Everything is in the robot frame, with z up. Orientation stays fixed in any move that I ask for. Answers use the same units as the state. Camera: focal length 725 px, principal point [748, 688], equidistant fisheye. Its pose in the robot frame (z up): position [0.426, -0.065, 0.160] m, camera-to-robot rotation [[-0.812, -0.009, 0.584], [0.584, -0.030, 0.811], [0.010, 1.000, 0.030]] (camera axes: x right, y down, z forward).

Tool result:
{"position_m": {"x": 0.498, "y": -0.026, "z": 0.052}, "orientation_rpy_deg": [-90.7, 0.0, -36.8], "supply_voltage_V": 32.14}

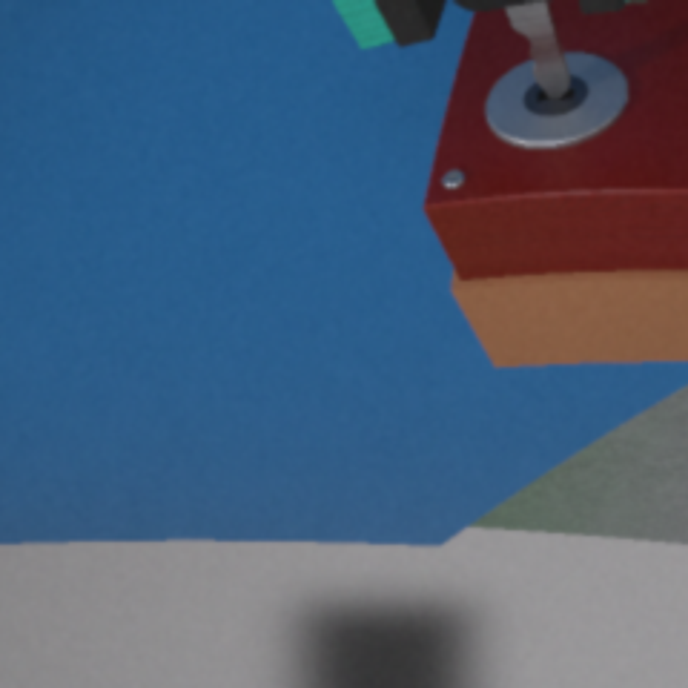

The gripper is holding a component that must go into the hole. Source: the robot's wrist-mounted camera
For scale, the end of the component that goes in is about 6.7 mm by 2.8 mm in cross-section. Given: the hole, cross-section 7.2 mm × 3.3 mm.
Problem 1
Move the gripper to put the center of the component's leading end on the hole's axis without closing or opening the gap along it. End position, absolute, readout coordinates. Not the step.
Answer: {"x": 0.498, "y": -0.026, "z": 0.052}
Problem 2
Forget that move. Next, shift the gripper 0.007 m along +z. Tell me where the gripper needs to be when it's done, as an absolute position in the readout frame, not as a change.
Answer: {"x": 0.498, "y": -0.026, "z": 0.059}
